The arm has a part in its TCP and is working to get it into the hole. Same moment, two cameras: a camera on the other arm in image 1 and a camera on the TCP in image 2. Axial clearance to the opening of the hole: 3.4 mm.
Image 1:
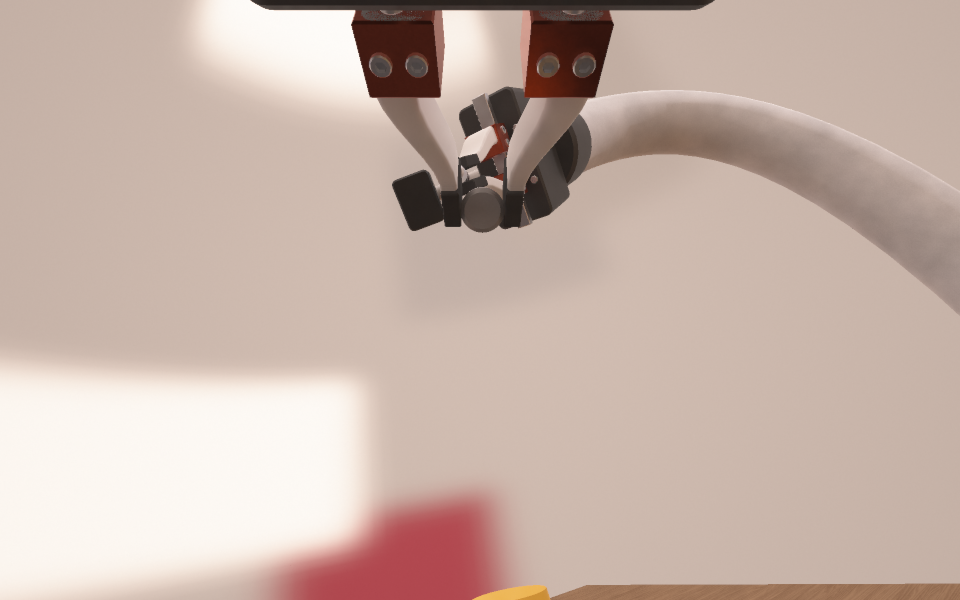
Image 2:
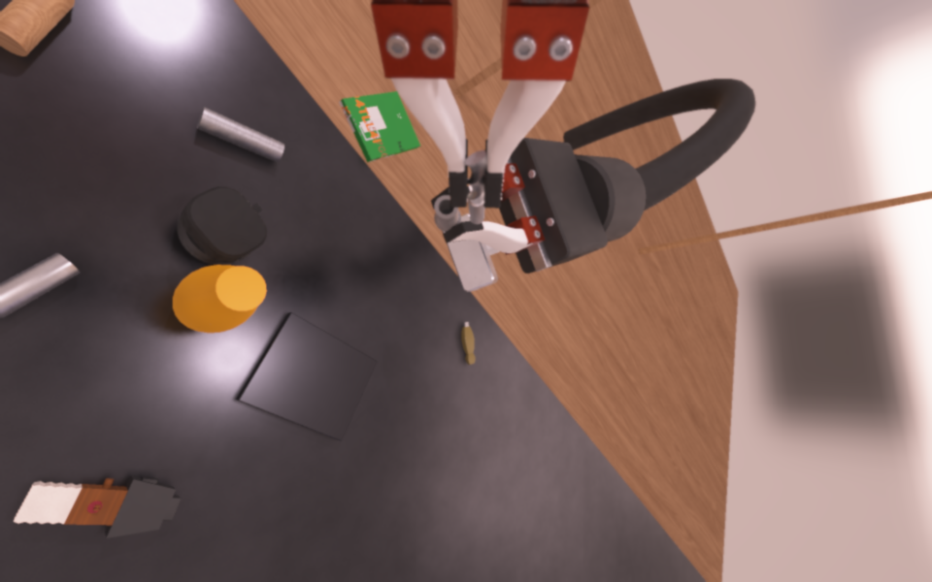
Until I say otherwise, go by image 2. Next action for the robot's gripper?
Tilt the part's rear end 3° right, pivoting on its leading end. Shift the part 15.6 mm left and 6.0 mm away from the camera. Then slide it straight in.
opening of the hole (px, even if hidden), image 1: [482, 204]
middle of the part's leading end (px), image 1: [454, 171]
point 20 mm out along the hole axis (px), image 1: [482, 200]
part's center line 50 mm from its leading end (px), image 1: [461, 176]
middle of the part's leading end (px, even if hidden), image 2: [476, 217]
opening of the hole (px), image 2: [446, 206]
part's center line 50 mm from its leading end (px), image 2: [476, 184]
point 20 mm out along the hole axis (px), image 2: [444, 194]
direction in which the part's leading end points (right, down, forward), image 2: [0.03, 0.06, 1.00]
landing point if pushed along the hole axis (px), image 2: [476, 219]
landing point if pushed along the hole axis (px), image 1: [453, 171]
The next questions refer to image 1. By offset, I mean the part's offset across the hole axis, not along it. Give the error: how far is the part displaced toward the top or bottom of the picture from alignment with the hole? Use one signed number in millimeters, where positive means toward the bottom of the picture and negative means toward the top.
-12.4 mm
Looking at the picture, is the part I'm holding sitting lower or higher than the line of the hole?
higher
